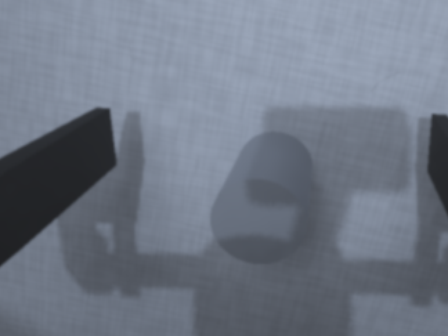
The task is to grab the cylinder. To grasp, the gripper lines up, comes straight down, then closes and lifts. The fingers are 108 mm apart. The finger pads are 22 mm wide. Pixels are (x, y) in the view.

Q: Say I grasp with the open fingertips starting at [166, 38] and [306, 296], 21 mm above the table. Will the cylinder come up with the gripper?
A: Yes.
